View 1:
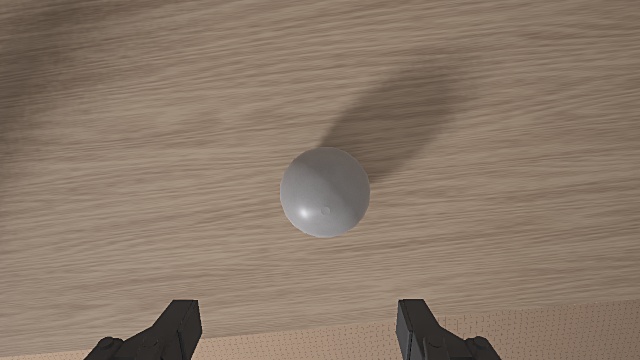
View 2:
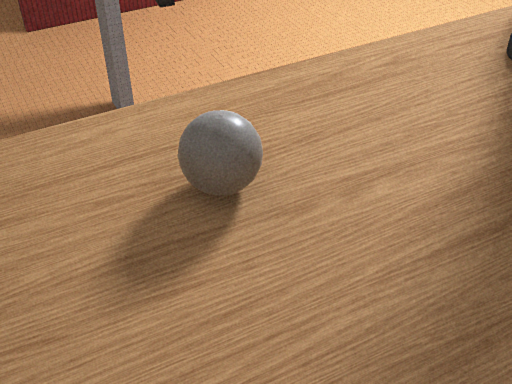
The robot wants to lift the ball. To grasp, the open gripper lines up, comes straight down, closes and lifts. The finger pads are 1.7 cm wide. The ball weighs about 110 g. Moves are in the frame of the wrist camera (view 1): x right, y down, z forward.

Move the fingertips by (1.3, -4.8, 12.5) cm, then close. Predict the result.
It's held firmly, and lifts cleanly.

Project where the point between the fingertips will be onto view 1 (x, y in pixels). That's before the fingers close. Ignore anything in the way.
(324, 190)
